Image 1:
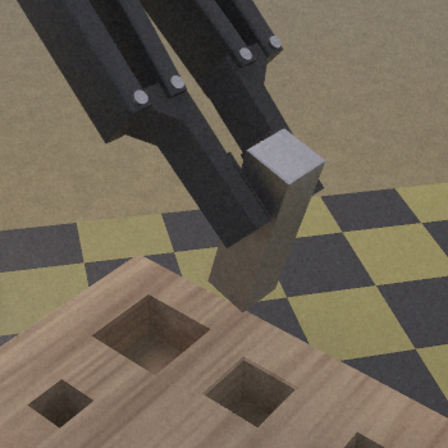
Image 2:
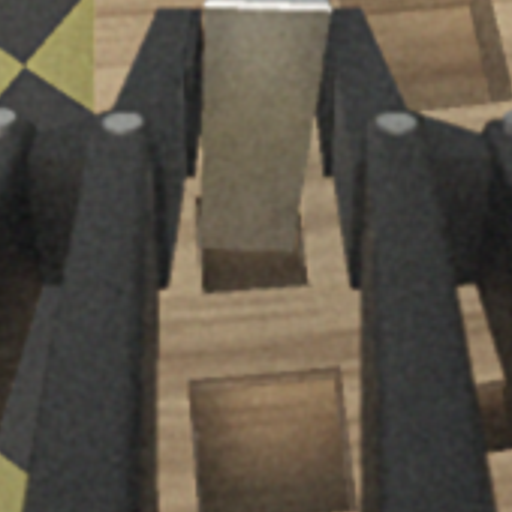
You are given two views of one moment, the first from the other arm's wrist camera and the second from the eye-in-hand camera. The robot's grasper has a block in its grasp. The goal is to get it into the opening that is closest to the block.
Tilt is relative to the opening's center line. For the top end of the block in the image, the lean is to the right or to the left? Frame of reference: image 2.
right
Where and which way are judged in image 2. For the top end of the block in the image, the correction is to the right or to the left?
left
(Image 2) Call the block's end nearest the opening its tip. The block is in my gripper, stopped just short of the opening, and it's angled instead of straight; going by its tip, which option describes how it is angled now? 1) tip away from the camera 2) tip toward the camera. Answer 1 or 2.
2
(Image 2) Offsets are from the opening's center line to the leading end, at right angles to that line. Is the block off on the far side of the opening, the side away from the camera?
No
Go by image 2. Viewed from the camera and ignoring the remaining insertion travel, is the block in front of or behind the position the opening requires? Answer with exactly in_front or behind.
in_front
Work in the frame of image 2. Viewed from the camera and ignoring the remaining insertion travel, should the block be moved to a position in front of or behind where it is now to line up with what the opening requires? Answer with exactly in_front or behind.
behind
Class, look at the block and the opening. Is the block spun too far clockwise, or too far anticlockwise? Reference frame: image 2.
clockwise
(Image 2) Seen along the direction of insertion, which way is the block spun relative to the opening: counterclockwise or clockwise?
It's spun clockwise.
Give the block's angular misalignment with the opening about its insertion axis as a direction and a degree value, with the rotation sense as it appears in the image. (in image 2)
clockwise 5 deg
